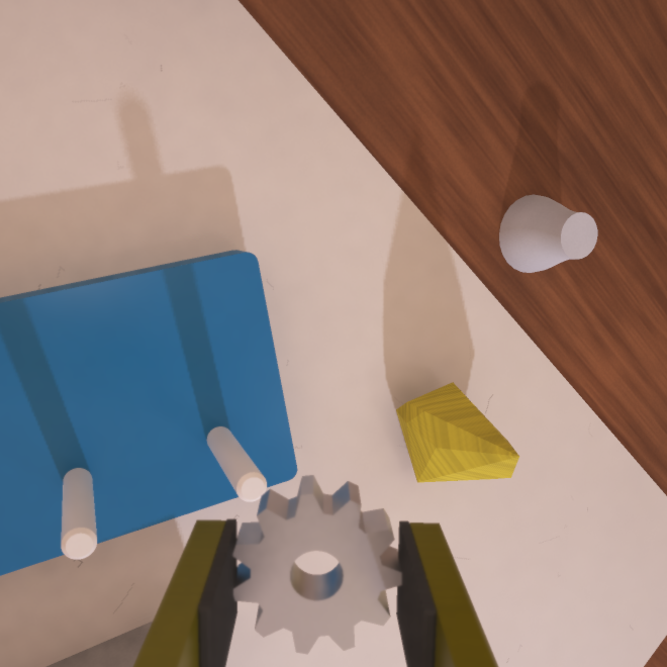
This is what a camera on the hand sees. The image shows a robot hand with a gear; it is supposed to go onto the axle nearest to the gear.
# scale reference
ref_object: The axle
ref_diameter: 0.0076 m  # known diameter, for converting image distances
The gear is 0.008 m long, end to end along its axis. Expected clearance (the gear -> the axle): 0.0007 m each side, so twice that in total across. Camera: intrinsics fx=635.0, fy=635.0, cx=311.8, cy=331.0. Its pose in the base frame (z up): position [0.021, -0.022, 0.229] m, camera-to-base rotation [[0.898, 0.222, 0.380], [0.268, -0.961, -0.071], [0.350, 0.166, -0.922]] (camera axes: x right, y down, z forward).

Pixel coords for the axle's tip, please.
(252, 488)
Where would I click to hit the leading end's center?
(316, 551)
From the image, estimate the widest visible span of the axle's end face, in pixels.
24 px
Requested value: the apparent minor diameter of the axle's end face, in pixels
21 px
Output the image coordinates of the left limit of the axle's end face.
(241, 490)
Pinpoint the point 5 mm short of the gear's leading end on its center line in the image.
(316, 565)
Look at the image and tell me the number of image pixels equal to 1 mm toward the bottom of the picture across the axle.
3.9
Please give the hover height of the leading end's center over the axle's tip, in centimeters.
4.03 cm
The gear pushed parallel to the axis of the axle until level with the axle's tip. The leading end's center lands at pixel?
(256, 469)
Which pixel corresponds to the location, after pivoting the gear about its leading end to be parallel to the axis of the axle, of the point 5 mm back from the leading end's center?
(327, 565)
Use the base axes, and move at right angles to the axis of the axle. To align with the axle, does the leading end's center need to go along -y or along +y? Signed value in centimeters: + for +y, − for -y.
-0.48
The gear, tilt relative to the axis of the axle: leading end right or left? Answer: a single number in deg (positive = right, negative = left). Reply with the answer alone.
+21.2
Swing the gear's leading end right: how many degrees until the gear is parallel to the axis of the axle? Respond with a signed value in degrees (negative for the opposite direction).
-21.2
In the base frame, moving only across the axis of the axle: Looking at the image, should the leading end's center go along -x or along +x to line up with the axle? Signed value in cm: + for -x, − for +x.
-0.03
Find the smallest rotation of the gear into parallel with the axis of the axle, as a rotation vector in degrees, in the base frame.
[-5, 21, 0]
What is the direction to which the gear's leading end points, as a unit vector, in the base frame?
[0.35, 0.08, -0.93]
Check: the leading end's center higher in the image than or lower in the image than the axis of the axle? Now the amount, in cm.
Higher, 0.47 cm
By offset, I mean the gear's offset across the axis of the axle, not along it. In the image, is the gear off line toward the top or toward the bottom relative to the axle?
Toward the top
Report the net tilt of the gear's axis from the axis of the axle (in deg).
21.2 degrees
